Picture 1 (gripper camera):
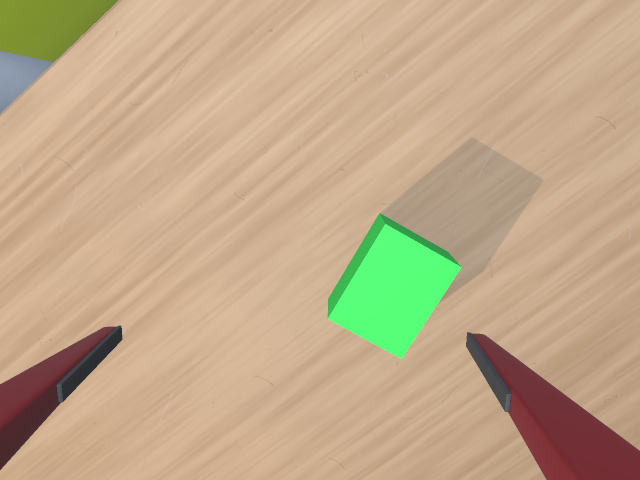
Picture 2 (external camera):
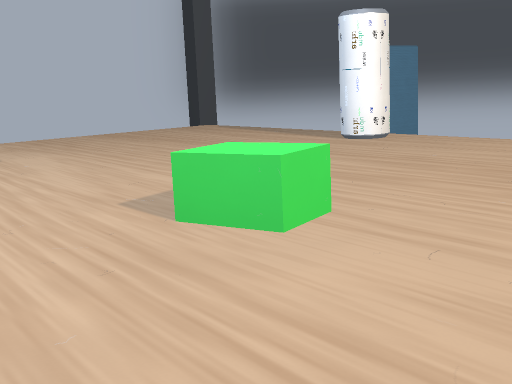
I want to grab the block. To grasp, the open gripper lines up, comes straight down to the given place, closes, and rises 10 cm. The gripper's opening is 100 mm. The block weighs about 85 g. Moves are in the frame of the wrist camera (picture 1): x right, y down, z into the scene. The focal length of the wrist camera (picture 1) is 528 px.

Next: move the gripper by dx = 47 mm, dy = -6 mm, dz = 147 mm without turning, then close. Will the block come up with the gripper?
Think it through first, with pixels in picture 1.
Open fingertips: (300, 277) and (476, 280)
Their height above the table: 13 mm
Way in: clear.
The fingers overlap it by 20 mm from their tips.
Width at the pads: 54 mm
Once gripped, the pads press on it about 25° from head-on.
Weight: about 85 g
Center of mass: (390, 283), 2 mm horizontally from the middle of where it's gripped
The pads can hold that.
Answer: Yes.
